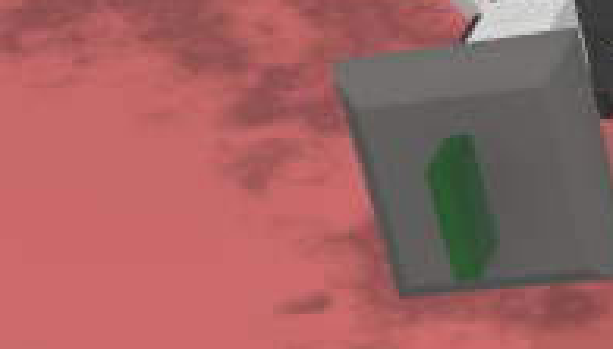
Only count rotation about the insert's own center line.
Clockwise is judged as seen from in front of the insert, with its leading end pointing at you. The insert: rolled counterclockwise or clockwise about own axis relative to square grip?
Counterclockwise
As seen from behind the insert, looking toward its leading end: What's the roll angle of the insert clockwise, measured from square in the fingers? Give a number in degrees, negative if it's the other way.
21
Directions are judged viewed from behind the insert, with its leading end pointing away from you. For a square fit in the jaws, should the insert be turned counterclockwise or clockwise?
Counterclockwise
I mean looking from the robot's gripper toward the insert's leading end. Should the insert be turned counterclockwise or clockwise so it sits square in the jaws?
Counterclockwise
